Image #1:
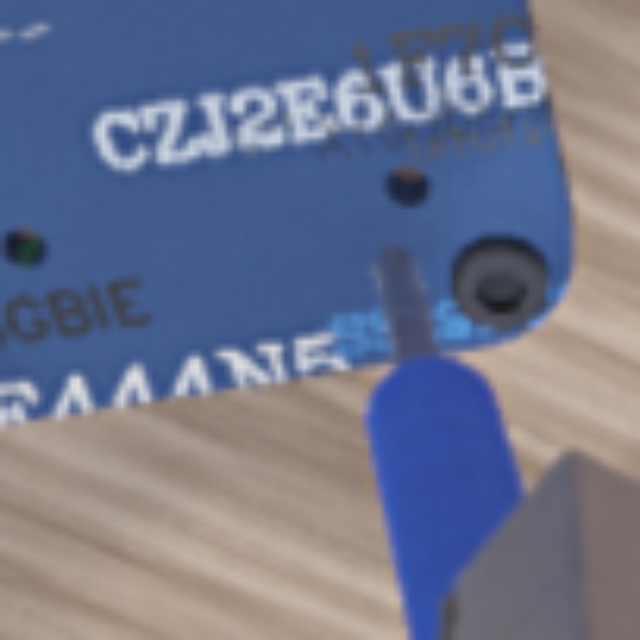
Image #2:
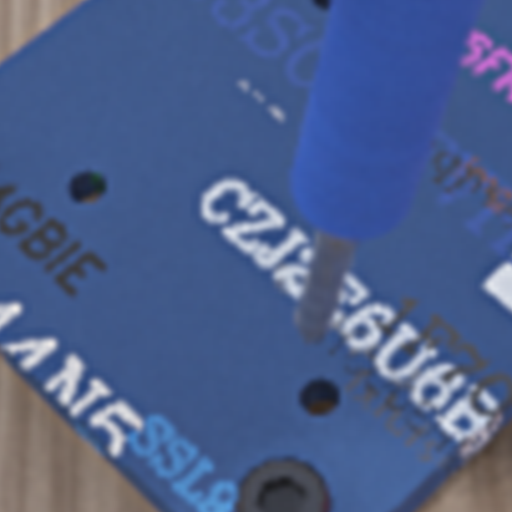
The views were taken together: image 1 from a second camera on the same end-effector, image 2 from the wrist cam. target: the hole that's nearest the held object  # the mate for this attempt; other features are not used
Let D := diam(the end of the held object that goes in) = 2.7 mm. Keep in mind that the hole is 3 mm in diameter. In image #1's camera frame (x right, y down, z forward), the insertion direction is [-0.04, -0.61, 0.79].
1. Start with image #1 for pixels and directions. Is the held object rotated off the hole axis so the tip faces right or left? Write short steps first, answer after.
Tip at (388, 243)
30 mm back along its center line: (445, 469)
If it were straight, that would be at (356, 526)
The difference has a component of 81.8 px right
At about 18.59 px/mm, that's 81.8 / 18.59 = 4.4 mm
Its tail end leans asin(4.4 / 30) = 8° that way, so its tip points left
Answer: left
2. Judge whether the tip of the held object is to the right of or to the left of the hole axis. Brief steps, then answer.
Tip at (388, 243), hole at (407, 186)
Gap along the axis ≈ 7.3 mm
Pushed straight in, it lands at (395, 186)
Its miss has a component of 12.2 px left
Scale that way ≈ 15.24 px/mm
Offset = 12.2 / 15.24 = 0.8 mm
Answer: left
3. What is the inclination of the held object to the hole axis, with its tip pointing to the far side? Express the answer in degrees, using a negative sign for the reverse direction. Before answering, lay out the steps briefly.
Tip at (388, 243)
30 mm back along its center line: (445, 469)
If it were straight, that would be at (356, 526)
The difference has a component of 59.4 px to the near side
At about 14.84 px/mm, that's 59.4 / 14.84 = 4.0 mm
Its tail end leans asin(4.0 / 30) = 8° that way, so its tip points to the far side
Answer: 8
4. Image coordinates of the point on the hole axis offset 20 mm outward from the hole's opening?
(390, 352)
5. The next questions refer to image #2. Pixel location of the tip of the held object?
(306, 342)
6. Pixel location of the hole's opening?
(319, 397)
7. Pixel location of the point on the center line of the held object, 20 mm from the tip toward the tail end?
(344, 212)
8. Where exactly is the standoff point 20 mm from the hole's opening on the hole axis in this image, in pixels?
(300, 259)
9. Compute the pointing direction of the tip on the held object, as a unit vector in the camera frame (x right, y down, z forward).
[-0.19, 0.46, 0.87]
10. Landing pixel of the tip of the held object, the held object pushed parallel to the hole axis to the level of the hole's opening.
(313, 389)
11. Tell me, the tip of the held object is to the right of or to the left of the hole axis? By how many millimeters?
0.3 mm left
